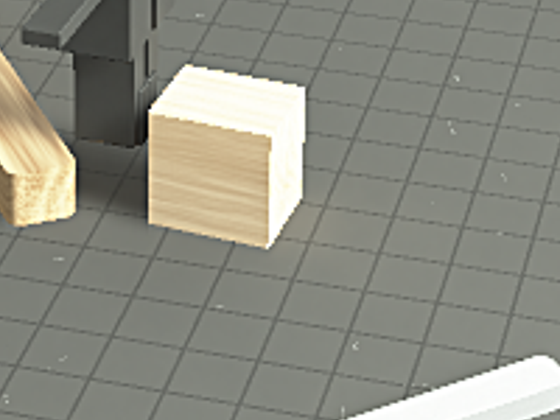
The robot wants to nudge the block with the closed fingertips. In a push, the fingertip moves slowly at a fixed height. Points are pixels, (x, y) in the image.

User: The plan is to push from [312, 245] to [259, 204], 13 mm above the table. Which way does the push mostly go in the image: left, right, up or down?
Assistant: left

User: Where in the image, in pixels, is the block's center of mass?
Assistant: [226, 155]

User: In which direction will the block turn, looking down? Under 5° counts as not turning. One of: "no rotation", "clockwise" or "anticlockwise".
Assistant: no rotation
